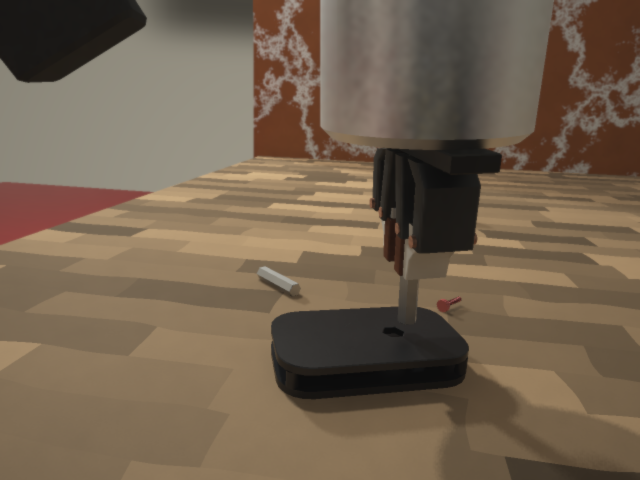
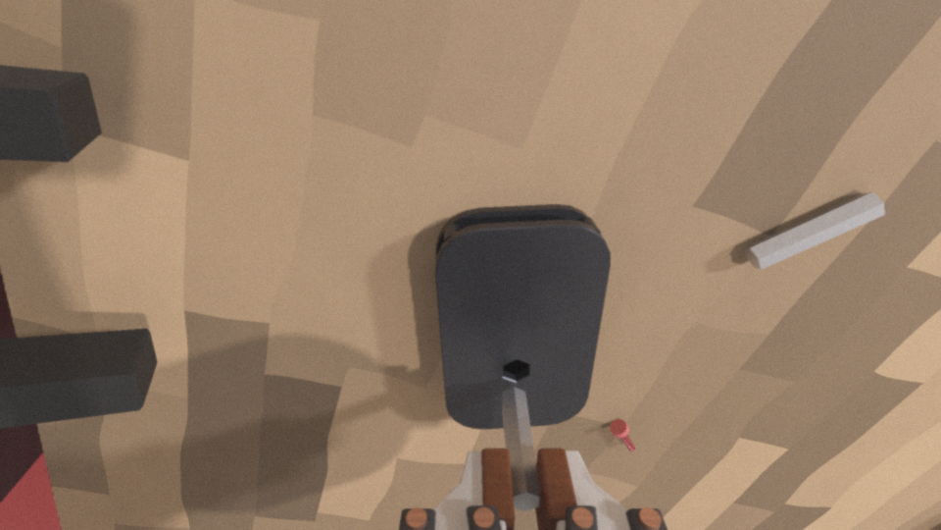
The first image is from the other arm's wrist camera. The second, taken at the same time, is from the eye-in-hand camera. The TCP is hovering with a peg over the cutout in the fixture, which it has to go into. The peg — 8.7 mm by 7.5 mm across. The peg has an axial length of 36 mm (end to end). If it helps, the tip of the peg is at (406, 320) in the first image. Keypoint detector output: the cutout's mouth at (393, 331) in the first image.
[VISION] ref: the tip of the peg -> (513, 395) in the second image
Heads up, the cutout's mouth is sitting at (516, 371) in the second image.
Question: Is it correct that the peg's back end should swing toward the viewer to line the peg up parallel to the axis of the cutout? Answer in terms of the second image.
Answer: no

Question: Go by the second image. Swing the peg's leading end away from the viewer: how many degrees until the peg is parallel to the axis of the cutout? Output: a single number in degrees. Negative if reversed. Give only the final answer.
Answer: -3

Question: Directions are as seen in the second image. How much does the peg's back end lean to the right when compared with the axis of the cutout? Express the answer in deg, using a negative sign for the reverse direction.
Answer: -3

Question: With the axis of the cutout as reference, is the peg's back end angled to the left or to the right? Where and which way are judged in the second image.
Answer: left

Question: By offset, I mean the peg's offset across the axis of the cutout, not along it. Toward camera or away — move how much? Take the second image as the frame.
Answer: 4.7 mm toward the camera.

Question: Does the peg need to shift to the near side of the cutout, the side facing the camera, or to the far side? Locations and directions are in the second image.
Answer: near
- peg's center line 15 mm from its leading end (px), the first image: (408, 289)
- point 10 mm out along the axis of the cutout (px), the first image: (395, 311)
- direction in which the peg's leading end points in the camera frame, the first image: [0.01, 0.94, 0.33]
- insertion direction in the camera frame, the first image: [-0.03, 0.96, 0.27]
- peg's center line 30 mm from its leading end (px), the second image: (522, 479)
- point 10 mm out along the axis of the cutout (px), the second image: (521, 394)
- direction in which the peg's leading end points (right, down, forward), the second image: [0.00, -0.49, 0.87]
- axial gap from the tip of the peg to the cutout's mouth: 6.0 mm
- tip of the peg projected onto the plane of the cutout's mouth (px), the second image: (510, 382)
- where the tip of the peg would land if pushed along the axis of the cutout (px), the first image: (405, 333)

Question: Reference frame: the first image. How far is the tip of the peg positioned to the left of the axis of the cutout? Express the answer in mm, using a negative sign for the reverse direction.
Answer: -5.3
